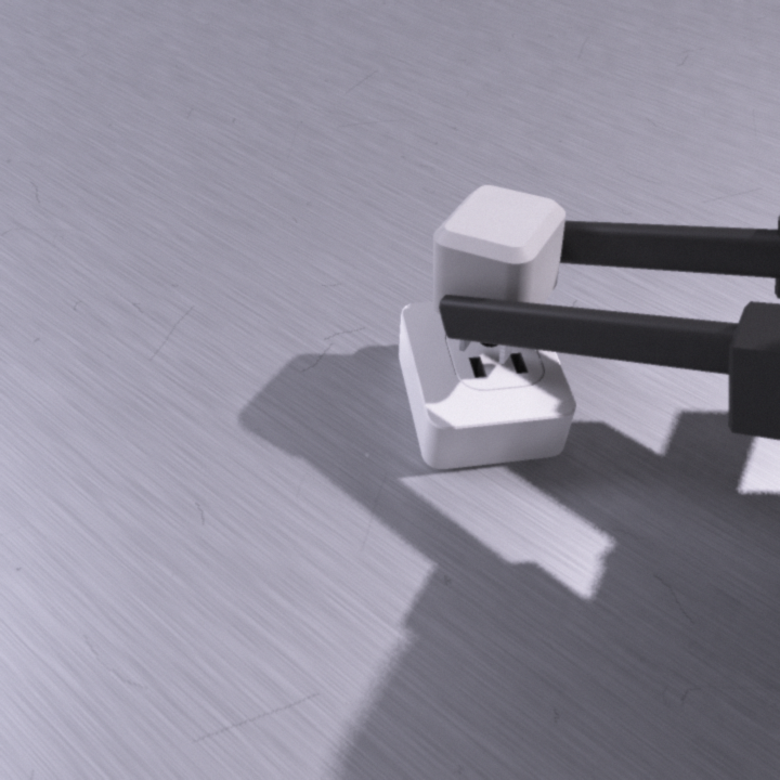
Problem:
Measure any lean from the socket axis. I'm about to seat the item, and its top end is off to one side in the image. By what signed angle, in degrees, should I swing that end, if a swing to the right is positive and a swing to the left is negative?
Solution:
5°
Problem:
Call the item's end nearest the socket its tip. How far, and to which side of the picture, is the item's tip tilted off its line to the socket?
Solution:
5° to the right
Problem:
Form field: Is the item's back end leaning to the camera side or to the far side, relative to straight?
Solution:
The back end leans 5° to the far side.
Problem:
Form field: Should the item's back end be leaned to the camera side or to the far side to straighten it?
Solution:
The back end should be leaned 5° to the camera side.
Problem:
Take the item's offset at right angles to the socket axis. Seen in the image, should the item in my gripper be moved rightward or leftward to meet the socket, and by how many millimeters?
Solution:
Rightward, 1.0 mm
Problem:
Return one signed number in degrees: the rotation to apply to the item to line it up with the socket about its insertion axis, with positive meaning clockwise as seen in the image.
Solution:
-38
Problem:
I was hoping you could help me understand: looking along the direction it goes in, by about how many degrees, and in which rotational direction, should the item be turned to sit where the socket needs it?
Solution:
38° counterclockwise
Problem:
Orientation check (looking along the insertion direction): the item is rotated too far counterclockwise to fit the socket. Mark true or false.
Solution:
False
